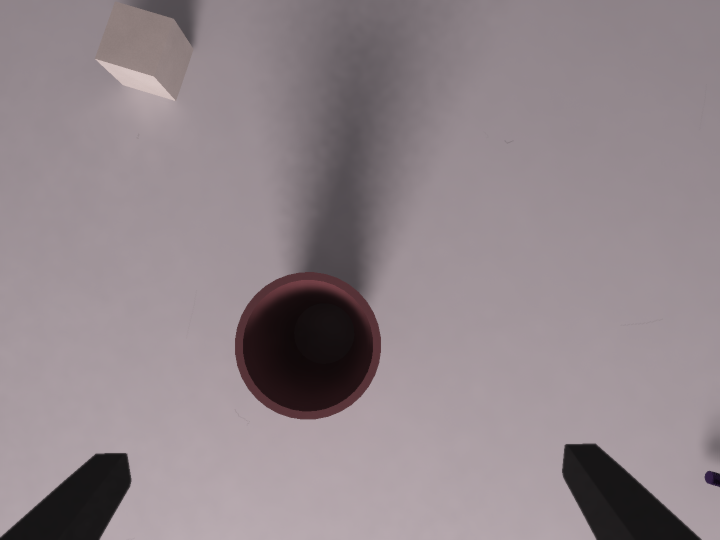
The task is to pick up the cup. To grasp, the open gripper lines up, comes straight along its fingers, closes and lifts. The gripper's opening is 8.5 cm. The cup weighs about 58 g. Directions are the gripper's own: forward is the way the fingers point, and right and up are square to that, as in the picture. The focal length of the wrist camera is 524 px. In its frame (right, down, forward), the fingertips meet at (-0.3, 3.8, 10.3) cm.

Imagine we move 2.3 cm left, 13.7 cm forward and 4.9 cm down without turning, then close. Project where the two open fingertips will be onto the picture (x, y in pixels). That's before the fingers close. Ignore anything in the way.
(216, 371) and (395, 368)

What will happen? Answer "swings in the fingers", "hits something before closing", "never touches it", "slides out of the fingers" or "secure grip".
secure grip

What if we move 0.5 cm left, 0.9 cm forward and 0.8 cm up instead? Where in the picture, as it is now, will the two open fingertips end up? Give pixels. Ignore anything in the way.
(116, 409) and (525, 400)
